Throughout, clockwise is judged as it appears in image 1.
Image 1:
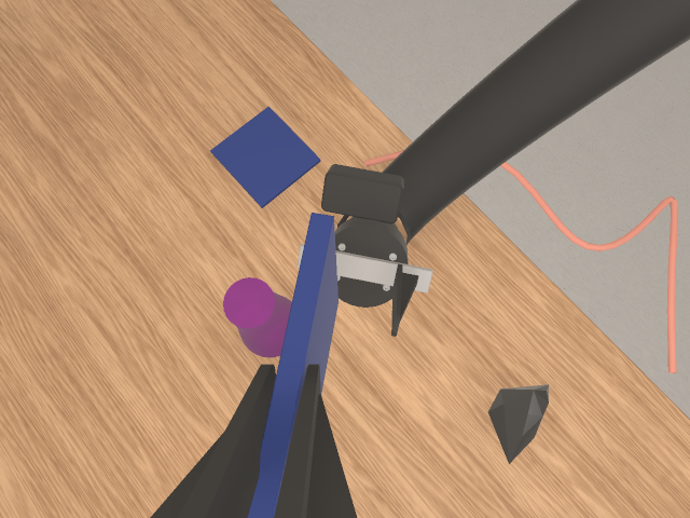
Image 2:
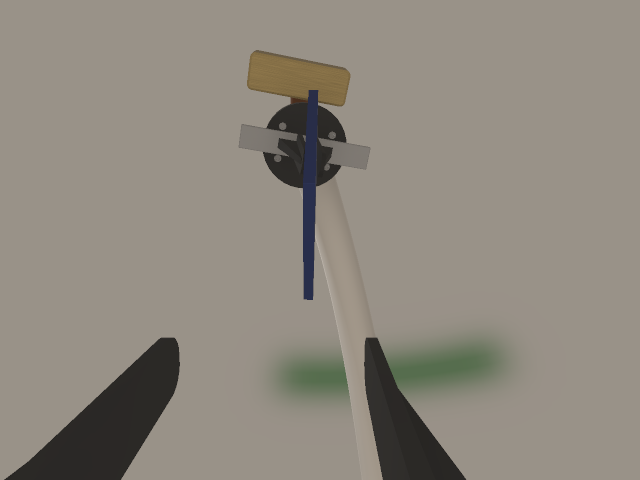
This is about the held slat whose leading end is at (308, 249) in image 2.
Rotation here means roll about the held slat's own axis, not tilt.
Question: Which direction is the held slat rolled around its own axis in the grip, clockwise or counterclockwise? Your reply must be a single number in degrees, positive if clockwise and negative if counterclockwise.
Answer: +10
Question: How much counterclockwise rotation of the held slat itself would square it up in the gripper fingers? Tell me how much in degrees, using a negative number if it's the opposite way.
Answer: +10
